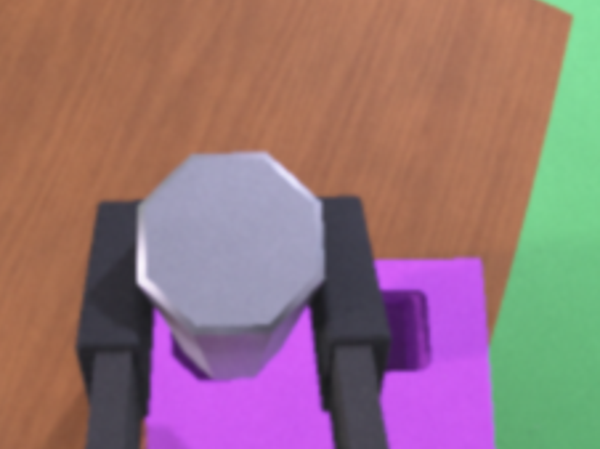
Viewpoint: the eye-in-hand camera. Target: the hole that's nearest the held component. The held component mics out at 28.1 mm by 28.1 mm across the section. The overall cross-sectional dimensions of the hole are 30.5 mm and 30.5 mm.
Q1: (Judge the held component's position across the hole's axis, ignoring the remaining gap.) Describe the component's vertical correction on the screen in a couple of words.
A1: Move it up

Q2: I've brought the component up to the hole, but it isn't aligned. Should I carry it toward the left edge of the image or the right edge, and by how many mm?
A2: The left edge, 4 mm

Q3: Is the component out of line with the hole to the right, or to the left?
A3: right

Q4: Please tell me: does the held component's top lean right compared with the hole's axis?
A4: No

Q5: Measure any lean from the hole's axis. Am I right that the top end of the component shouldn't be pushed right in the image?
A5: No

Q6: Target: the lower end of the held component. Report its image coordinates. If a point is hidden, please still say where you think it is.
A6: (232, 332)

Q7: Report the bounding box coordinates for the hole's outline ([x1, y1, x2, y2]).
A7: [170, 290, 261, 381]

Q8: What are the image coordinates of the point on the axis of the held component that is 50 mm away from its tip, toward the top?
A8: (232, 308)

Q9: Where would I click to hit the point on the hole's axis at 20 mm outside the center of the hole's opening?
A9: (218, 328)

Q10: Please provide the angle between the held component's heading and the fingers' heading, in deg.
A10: 55°

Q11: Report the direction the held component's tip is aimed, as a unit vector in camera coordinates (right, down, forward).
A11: [-0.10, 0.25, 0.96]

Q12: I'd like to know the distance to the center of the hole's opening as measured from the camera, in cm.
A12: 27.5 cm

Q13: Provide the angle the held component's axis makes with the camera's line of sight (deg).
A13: 7°

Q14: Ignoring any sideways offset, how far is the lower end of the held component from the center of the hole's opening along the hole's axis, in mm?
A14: Can't tell exactly when looking along the axis: about 21 to 50 mm. A look from the side would help.

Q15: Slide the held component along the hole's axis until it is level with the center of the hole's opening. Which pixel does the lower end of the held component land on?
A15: (226, 343)
